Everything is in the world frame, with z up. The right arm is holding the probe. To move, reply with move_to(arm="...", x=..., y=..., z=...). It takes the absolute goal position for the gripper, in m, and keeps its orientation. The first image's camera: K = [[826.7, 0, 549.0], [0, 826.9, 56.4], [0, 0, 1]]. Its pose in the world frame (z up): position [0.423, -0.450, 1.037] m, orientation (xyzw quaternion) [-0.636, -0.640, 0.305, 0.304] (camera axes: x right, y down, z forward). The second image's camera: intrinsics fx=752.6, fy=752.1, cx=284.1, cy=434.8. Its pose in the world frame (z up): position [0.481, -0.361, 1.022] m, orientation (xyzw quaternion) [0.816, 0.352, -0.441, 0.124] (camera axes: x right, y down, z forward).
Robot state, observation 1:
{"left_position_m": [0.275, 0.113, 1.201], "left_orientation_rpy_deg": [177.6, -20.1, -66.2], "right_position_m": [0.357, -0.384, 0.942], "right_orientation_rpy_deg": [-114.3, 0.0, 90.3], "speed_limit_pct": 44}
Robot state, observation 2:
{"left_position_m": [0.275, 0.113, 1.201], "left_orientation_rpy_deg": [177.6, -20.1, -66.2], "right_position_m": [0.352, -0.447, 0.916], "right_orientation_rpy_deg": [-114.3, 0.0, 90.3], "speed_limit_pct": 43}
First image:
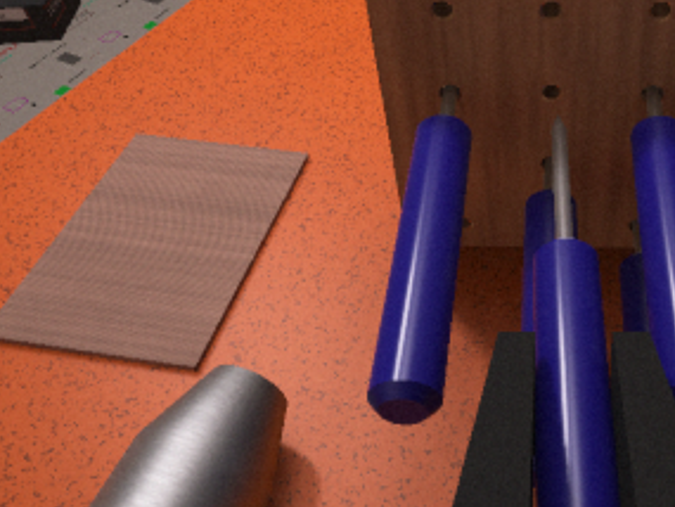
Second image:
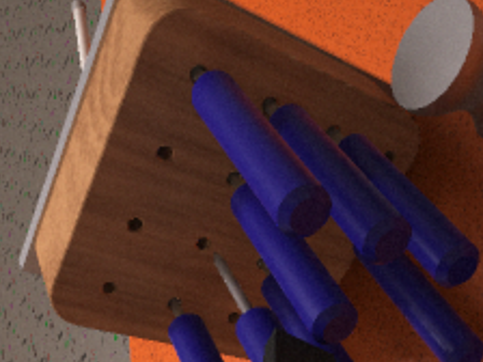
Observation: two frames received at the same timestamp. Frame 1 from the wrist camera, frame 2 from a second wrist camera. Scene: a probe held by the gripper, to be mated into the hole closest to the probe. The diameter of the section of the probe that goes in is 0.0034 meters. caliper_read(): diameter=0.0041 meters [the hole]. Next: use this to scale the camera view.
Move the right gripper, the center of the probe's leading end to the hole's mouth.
move_to(arm="right", x=0.346, y=-0.449, z=0.917)
